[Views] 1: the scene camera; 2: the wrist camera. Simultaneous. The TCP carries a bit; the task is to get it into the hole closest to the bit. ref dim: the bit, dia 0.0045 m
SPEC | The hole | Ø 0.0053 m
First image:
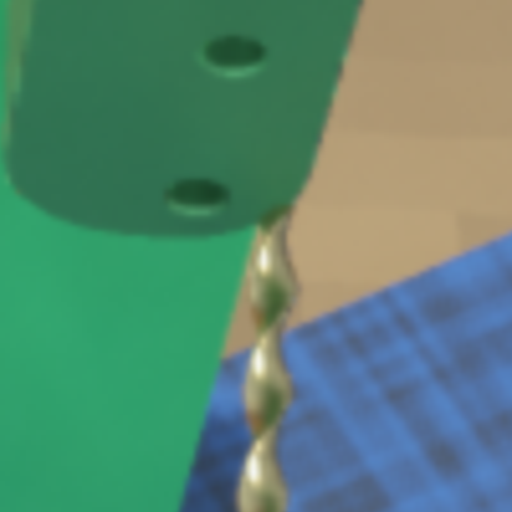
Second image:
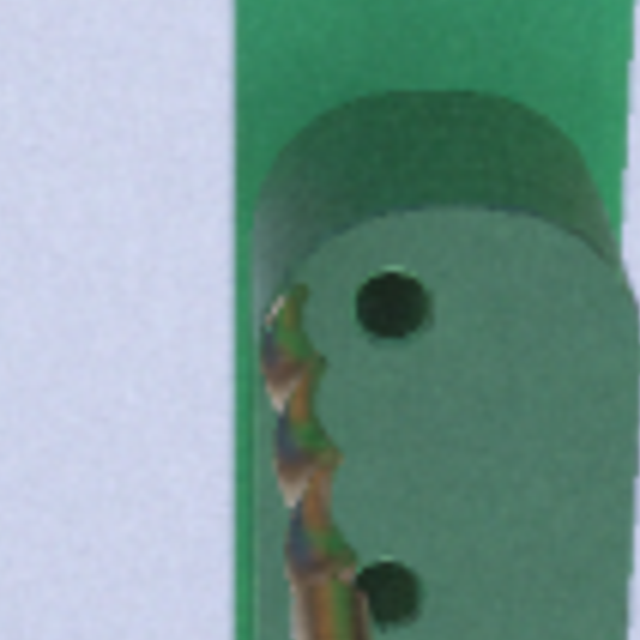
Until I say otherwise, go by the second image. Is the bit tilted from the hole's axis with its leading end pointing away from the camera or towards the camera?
Towards
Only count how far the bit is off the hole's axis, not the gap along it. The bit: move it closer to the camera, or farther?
Farther
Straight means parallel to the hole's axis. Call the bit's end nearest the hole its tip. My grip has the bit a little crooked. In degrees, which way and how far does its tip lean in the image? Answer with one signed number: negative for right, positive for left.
2°
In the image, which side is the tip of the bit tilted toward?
Left
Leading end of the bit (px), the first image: (277,215)
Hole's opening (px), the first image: (197,197)
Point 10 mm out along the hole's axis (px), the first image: (196,289)
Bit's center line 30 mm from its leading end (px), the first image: (264,489)
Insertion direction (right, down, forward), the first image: [0.12, -0.82, 0.56]
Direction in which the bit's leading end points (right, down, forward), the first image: [0.17, -0.78, 0.60]
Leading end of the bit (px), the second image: (288,308)
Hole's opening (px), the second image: (392,308)
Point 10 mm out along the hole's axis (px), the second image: (401,374)
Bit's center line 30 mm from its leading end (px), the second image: (322,554)
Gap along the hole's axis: 1 mm
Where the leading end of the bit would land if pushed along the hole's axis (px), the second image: (288,302)
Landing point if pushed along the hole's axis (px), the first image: (277,207)
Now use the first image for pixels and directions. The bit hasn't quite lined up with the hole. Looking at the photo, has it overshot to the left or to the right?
It has overshot to the right.
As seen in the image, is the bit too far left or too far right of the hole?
Too far right
